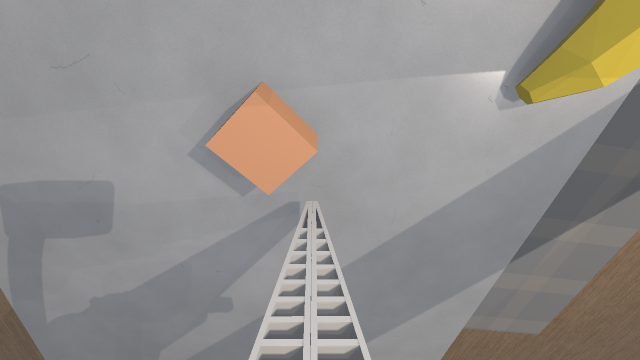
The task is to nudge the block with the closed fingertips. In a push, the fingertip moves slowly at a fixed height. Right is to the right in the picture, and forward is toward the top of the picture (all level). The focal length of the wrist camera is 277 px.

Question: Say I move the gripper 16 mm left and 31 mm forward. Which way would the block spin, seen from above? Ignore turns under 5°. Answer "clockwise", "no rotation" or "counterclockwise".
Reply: no rotation
